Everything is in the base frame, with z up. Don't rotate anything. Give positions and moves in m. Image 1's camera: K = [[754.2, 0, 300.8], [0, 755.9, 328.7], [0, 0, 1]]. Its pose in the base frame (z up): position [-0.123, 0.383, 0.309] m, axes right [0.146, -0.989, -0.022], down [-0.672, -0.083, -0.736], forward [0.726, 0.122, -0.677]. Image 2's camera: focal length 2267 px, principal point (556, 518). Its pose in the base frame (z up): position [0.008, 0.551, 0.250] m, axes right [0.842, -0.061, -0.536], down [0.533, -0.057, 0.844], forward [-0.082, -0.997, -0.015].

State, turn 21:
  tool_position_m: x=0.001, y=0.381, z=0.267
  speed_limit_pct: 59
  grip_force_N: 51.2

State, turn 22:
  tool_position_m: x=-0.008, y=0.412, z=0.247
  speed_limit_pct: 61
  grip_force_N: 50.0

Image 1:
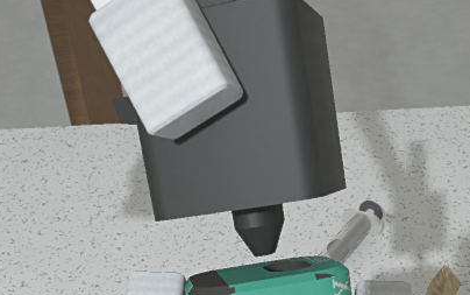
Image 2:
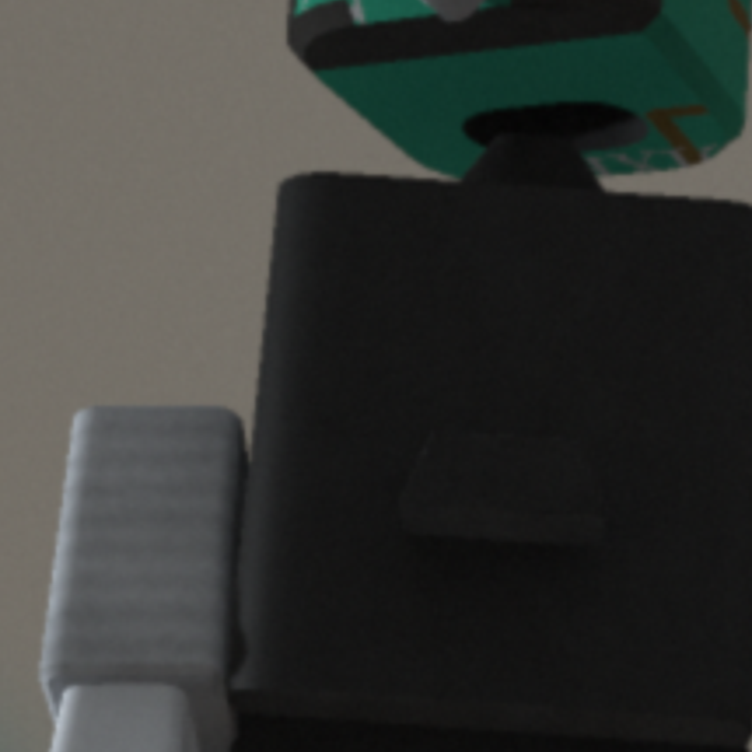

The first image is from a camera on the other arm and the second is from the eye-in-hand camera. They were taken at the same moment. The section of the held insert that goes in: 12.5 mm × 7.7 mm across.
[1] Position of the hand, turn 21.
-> x=0.001, y=0.381, z=0.267
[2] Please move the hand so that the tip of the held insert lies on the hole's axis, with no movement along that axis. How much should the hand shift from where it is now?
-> x=0.001, y=-0.003, z=0.000
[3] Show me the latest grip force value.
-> 50.0 N
